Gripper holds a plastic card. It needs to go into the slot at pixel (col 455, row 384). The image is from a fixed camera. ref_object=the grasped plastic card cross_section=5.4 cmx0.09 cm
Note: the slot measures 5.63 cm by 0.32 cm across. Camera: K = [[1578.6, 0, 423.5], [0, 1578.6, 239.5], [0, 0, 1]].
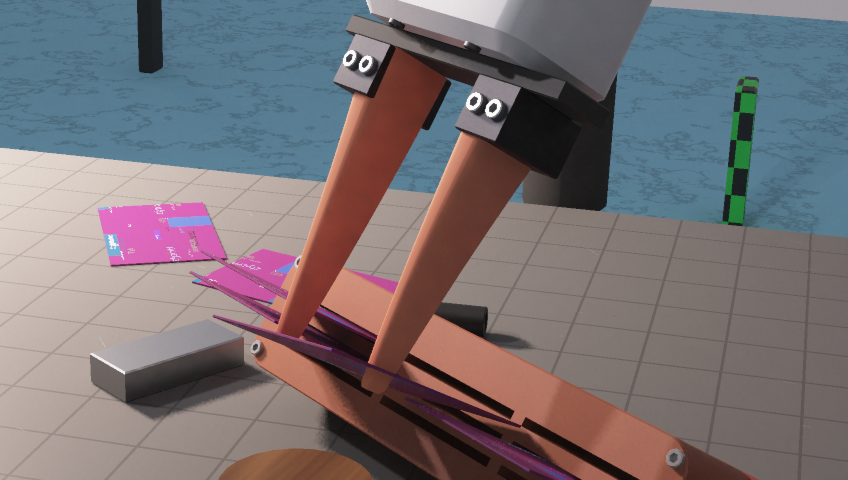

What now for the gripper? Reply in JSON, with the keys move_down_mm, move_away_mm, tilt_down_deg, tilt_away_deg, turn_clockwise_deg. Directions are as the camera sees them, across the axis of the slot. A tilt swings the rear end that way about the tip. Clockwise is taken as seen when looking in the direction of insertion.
{"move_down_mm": -6.6, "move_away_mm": 7.6, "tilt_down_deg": -2, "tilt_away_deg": 1, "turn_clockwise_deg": 9}
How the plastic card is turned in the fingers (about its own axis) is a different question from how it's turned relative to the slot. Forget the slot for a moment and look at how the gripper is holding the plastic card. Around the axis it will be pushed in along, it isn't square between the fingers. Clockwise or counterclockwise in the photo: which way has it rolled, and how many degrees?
counterclockwise, 9 degrees
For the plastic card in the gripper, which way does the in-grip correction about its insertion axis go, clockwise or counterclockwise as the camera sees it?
clockwise
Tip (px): [459, 408]
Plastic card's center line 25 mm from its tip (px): [408, 387]
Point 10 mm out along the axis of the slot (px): [436, 374]
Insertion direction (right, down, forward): [0.64, 0.36, 0.67]
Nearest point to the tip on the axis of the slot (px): [452, 382]
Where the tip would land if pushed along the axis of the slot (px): [462, 409]
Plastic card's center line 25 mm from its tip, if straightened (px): [408, 385]
